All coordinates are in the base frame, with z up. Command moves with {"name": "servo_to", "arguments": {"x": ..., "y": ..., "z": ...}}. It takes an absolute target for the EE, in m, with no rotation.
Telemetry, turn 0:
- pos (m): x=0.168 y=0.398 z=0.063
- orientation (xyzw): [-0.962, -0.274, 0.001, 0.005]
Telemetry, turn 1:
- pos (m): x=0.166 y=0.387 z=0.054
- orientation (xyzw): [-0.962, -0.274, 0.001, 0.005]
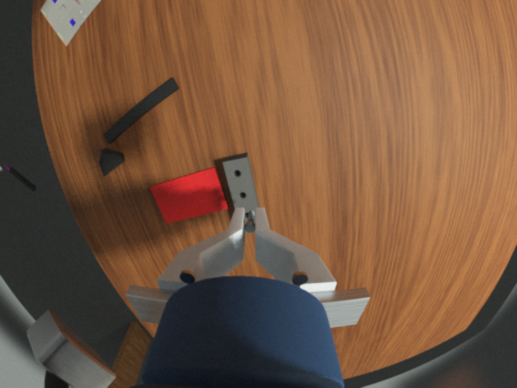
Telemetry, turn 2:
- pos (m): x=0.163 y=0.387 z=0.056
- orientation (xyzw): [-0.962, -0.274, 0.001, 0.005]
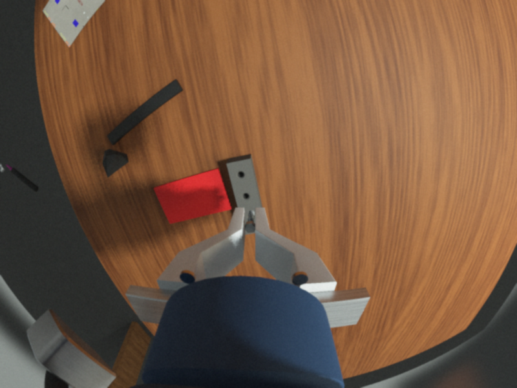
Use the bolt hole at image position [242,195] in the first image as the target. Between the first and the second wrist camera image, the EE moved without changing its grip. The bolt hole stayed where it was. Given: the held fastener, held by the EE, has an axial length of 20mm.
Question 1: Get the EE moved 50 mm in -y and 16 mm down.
{"name": "servo_to", "arguments": {"x": 0.163, "y": 0.337, "z": 0.040}}

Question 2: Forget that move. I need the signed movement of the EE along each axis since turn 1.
x=-0.003 y=0.000 z=0.002
